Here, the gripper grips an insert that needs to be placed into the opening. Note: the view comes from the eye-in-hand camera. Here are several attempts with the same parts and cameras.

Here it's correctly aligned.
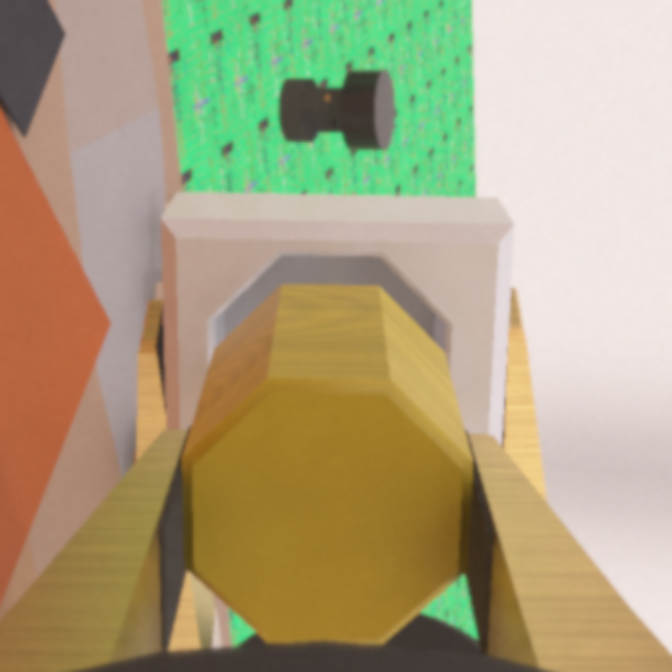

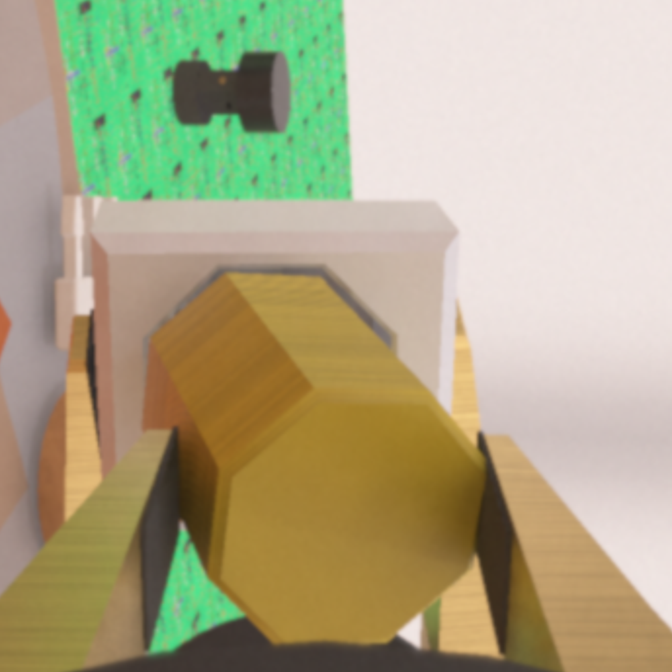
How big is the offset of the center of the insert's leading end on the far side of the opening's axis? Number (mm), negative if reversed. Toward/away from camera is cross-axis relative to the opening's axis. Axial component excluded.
-2.2

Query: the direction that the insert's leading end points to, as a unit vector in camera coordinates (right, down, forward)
[-0.31, -0.37, 0.88]

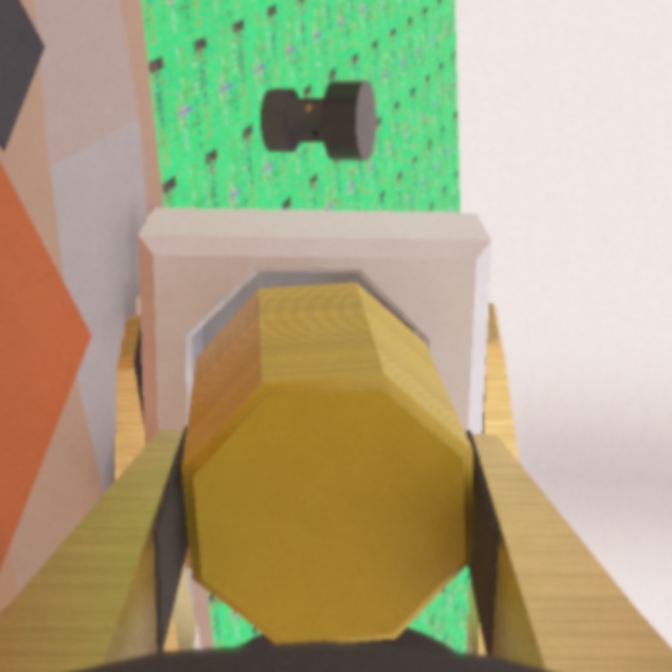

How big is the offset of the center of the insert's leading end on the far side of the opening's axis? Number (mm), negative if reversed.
-2.1

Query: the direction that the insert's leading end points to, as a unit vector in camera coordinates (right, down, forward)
[-0.07, -0.32, 0.95]

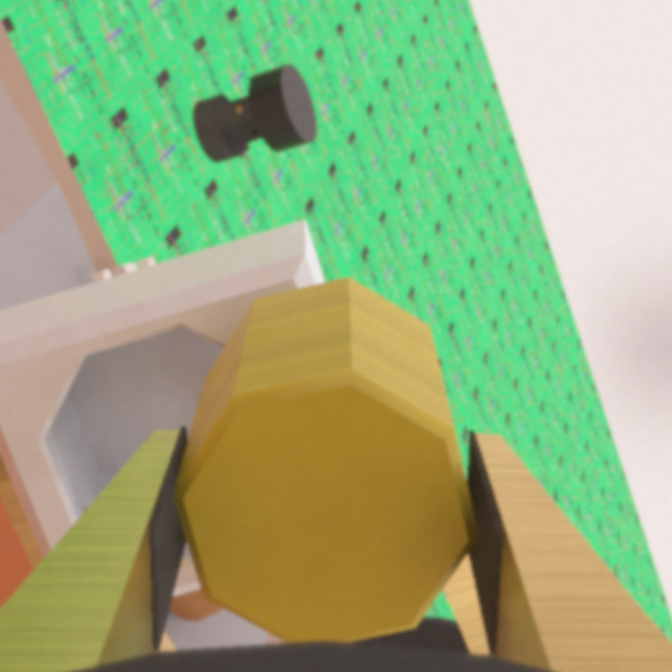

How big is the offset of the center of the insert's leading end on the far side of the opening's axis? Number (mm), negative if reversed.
-11.8

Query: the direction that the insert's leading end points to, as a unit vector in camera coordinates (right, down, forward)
[-0.01, -0.32, 0.95]
